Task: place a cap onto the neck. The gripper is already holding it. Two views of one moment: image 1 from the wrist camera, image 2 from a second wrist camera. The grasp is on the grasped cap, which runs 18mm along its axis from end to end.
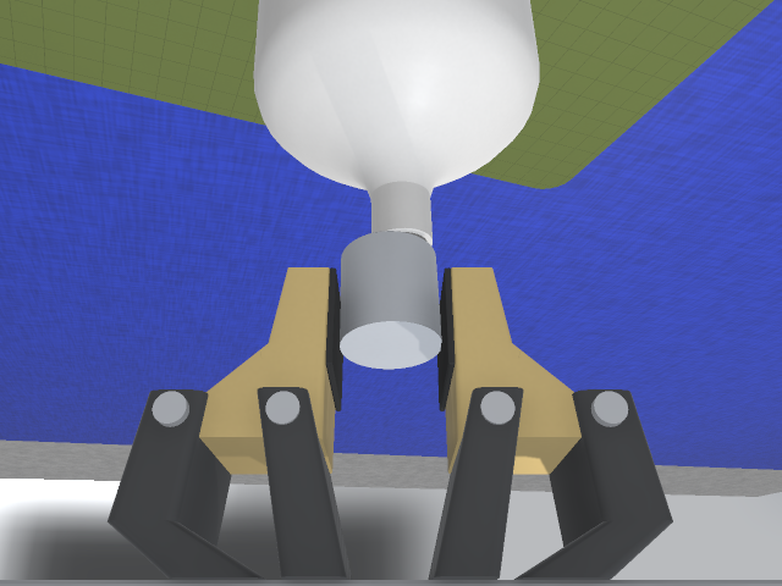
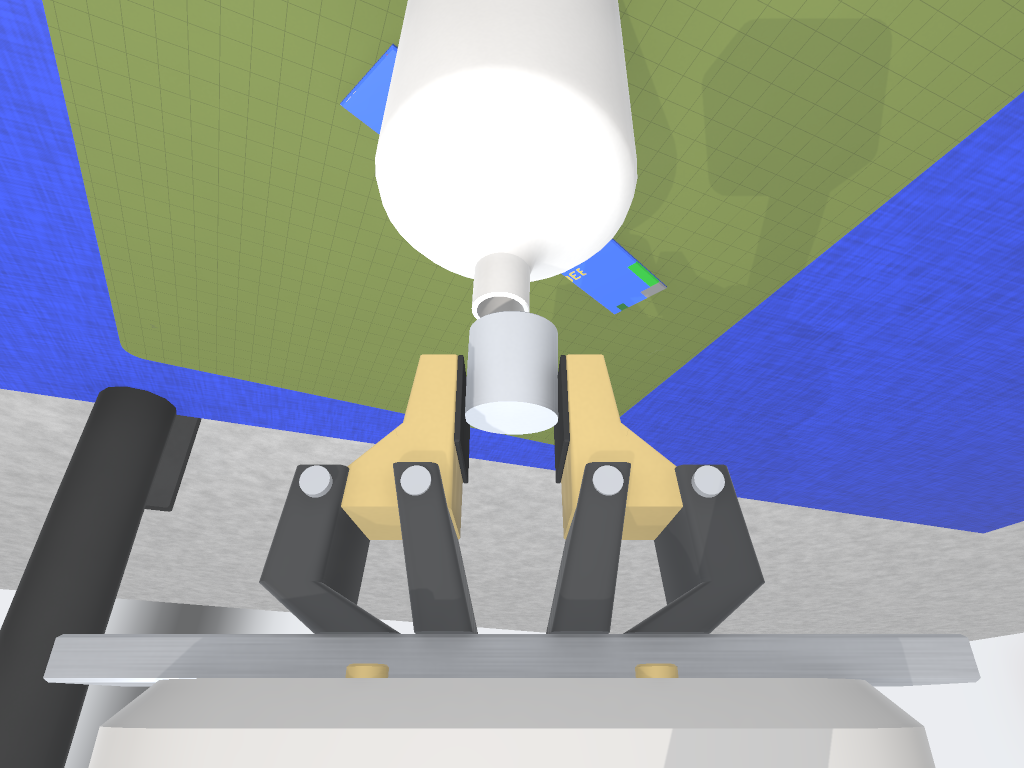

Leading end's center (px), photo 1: (388, 258)
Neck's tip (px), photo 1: (402, 244)
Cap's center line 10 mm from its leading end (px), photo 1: (389, 307)
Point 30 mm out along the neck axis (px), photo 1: (408, 406)
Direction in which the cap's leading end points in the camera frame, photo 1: [-0.03, -0.85, 0.52]
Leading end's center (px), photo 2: (513, 332)
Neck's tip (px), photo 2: (500, 311)
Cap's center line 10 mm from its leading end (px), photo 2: (512, 380)
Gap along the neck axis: 3.7 mm
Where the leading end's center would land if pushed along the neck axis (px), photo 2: (514, 316)
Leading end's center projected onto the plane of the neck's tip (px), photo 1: (388, 240)
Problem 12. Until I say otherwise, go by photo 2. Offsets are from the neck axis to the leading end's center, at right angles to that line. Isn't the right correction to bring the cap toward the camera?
Yes
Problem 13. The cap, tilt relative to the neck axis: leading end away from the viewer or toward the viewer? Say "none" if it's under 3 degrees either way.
Toward
